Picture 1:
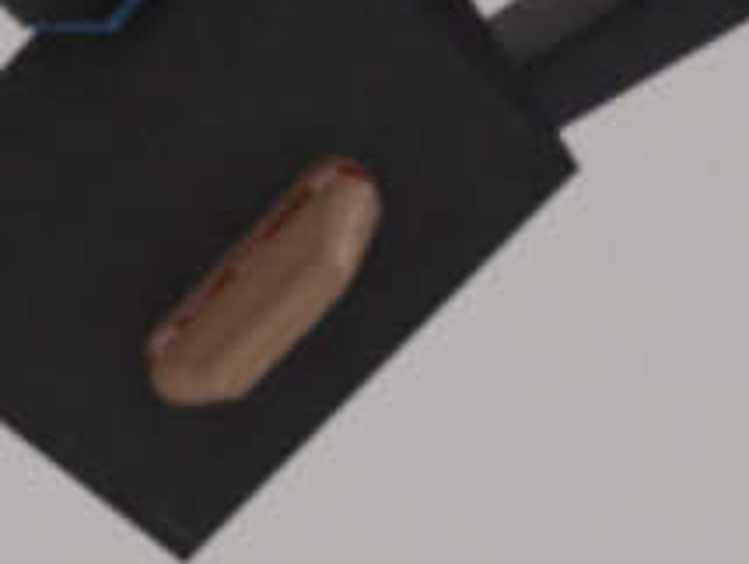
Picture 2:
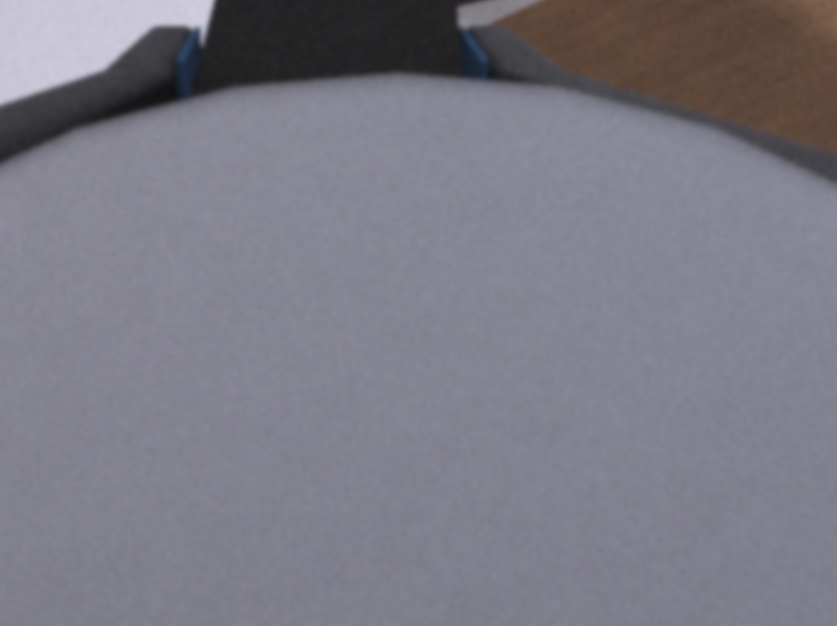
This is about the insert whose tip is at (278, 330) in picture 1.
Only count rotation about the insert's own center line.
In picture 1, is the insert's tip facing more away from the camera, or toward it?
toward
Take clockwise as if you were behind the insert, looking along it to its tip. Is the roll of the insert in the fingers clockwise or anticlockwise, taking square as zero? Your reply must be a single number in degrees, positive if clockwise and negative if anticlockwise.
4
